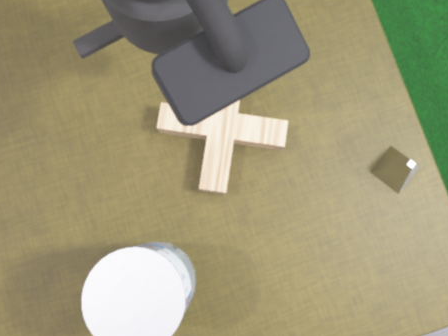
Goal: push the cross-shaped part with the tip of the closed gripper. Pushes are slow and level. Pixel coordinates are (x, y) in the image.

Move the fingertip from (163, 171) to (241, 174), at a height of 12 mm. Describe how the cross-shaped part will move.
It slides, and turns counterclockwise by about 35° (seen from above).
